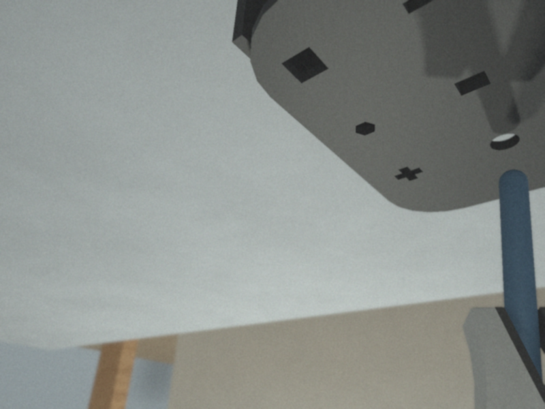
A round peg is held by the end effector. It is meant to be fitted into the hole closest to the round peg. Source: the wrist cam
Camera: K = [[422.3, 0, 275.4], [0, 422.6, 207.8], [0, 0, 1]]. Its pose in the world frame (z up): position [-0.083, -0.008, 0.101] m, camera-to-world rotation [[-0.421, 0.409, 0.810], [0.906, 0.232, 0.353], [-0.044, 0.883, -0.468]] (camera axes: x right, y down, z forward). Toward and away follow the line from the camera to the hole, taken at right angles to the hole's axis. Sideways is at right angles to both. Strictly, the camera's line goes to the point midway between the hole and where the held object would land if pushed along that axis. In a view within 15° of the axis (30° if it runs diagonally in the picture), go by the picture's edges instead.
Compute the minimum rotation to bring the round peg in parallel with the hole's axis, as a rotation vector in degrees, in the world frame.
[-3, -8, 0]
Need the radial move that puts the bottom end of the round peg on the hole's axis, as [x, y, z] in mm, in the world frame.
[0.0, -0.1, 0.0]
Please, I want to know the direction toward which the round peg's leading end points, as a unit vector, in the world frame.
[-0.14, 0.06, -0.99]
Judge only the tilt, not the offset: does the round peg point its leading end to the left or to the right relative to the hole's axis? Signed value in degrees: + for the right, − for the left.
+9
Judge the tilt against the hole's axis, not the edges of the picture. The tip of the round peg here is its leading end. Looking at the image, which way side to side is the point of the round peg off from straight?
Right
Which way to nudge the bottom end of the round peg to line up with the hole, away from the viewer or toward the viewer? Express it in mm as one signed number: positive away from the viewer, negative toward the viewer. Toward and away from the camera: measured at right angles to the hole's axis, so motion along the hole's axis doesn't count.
-0.1
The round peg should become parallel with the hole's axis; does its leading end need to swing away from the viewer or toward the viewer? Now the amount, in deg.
away, 1°
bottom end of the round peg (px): (512, 171)
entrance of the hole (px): (504, 142)
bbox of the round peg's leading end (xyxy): [505, 168, 519, 173]
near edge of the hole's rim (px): (502, 135)
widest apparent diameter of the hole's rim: 31 px
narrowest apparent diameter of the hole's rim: 15 px
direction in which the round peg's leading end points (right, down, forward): [0.16, -0.92, 0.37]
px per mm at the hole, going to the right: 4.3
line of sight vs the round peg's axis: 62°
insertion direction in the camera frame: [0.04, -0.88, 0.47]
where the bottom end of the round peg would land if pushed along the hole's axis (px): (505, 142)
